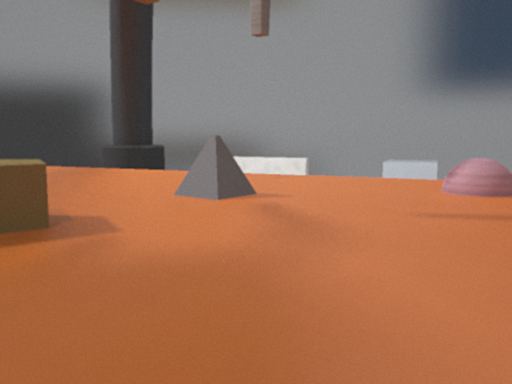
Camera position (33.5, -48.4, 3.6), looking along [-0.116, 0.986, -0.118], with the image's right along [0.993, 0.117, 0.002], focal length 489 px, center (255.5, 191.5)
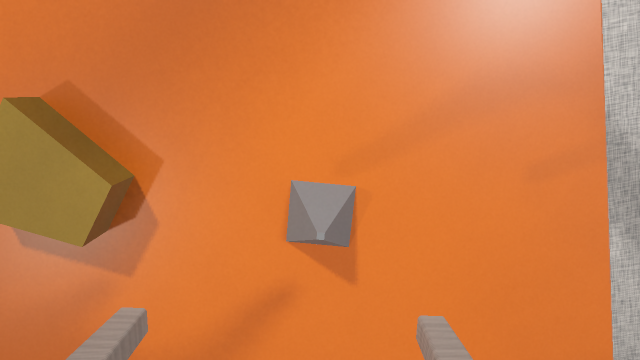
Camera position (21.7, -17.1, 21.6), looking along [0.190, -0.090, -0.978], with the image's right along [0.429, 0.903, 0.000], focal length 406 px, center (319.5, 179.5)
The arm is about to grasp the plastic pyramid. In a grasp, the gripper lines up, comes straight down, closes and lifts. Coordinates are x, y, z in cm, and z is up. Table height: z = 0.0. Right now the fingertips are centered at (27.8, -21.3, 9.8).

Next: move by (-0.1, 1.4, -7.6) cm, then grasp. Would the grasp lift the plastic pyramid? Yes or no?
Yes

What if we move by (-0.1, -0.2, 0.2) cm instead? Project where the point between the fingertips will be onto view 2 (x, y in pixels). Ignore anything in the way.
(273, 326)

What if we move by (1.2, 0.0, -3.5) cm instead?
(302, 299)

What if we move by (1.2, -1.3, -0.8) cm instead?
(266, 353)

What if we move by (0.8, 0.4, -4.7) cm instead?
(309, 276)

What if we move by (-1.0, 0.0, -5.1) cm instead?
(282, 241)

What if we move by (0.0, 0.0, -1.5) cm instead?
(286, 300)

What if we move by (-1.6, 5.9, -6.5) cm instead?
(394, 166)
